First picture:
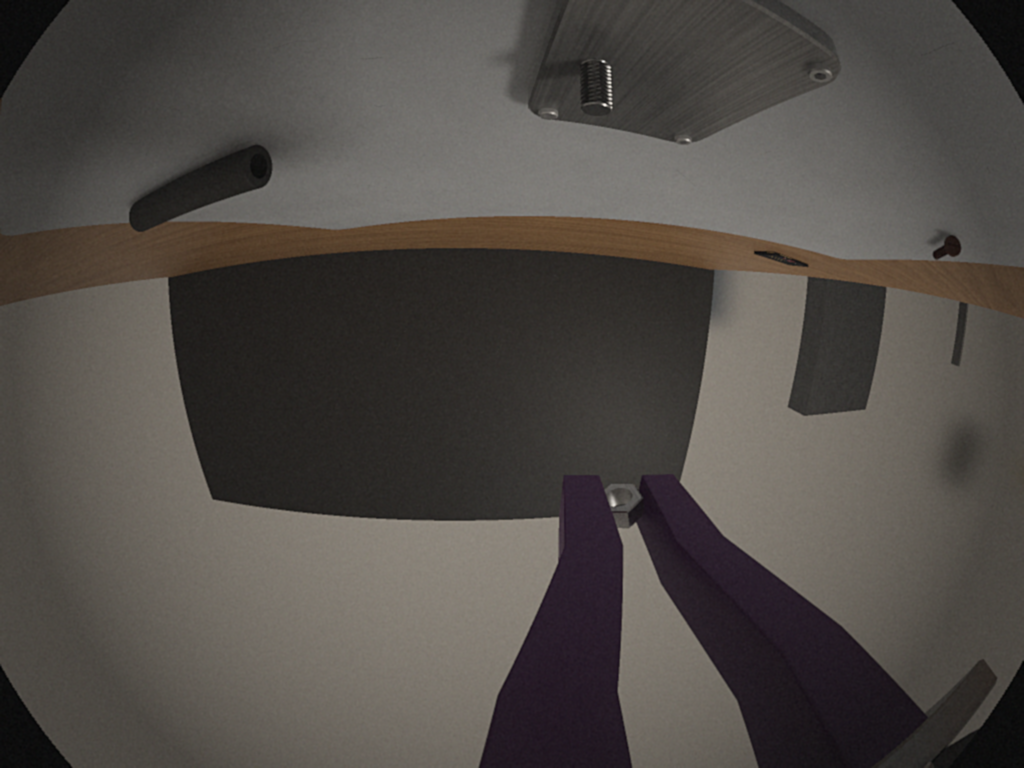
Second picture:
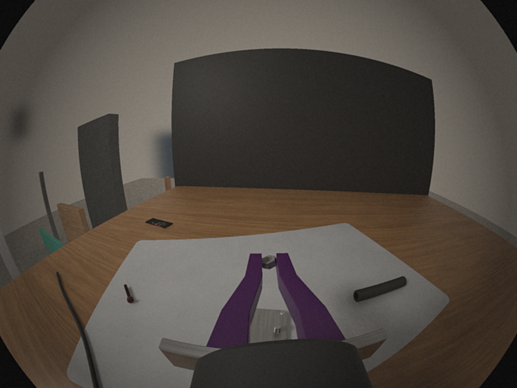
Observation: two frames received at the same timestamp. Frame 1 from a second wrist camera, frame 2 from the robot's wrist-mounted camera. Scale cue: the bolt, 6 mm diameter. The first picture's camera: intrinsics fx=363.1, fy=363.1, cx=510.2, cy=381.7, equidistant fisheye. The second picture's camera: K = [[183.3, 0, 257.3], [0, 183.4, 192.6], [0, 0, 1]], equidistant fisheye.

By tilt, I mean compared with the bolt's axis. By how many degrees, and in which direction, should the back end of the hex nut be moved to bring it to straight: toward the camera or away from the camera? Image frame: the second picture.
2°, toward the camera

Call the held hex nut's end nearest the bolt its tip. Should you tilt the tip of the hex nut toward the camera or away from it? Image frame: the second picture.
away

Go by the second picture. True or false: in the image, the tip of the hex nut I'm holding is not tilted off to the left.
True

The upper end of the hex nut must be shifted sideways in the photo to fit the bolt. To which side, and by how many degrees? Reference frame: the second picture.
Right, 18°

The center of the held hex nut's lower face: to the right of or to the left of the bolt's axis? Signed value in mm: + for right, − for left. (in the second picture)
-10

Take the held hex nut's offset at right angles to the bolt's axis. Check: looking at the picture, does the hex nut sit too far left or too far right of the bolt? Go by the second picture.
Too far left
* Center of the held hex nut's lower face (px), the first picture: (618, 497)
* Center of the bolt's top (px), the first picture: (596, 110)
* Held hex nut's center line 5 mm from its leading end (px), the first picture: (621, 512)
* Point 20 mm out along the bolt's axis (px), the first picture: (596, 208)
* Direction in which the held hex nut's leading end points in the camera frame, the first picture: [-0.28, -0.90, -0.34]
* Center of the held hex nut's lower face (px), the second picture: (270, 265)
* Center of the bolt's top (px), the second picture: (277, 326)
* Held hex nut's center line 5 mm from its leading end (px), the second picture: (268, 259)
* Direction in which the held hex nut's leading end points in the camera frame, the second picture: [0.30, 0.94, 0.18]
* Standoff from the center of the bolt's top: 78 mm
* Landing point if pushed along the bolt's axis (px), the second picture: (266, 326)
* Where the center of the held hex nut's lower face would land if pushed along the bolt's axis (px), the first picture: (648, 120)
